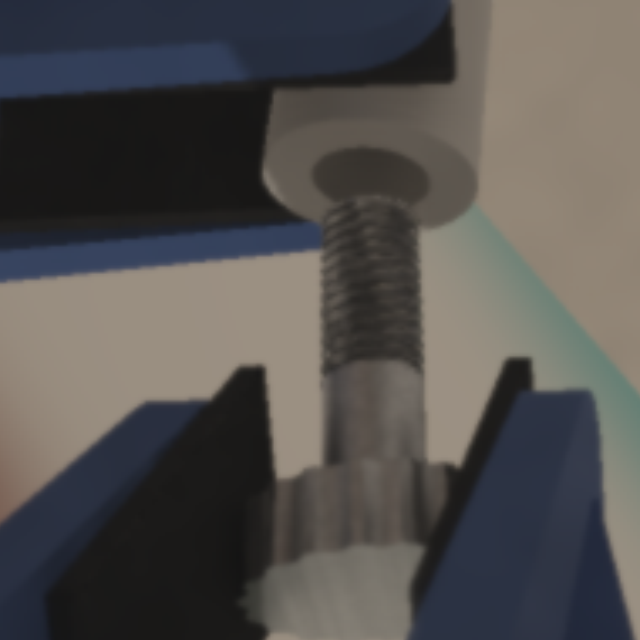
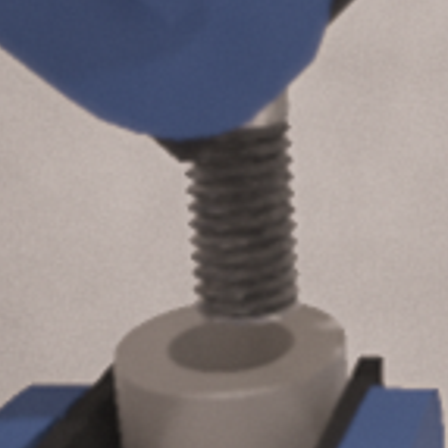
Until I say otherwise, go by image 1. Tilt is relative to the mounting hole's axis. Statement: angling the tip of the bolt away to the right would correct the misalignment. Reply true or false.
true

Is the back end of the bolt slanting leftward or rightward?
It slants rightward.

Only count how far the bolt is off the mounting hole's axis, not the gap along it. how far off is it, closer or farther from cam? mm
farther, 1 mm

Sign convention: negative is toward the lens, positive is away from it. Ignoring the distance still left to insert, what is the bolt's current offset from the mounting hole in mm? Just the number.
1

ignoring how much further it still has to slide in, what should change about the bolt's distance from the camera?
make it closer
